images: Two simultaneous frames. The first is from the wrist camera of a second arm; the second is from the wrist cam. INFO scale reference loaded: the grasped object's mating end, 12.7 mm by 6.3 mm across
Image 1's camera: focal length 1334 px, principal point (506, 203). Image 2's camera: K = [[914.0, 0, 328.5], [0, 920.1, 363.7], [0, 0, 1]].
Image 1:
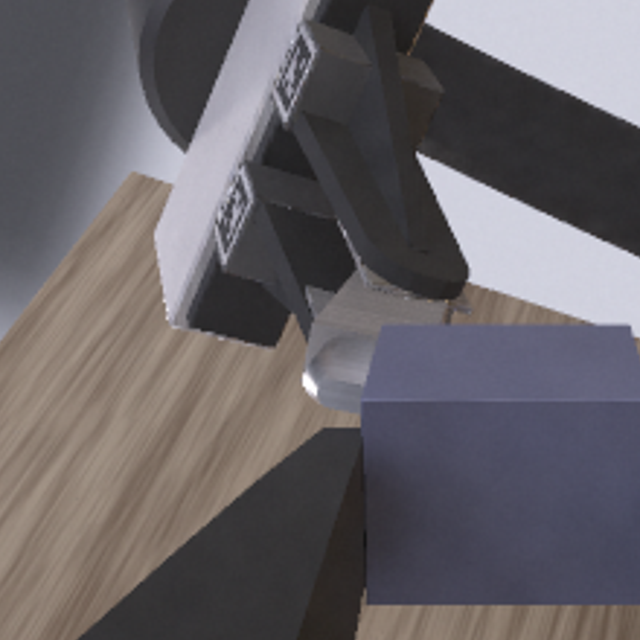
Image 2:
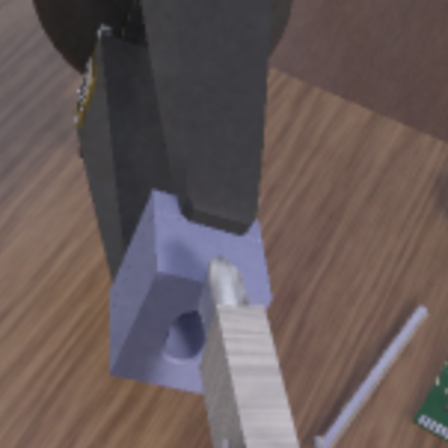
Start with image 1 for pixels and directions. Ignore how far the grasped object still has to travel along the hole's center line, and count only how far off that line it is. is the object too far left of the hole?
yes

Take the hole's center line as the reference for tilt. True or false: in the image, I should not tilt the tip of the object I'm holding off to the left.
True

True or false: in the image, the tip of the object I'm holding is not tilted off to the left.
False

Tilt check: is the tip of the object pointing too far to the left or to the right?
left

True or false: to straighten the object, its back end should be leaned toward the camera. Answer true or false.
true
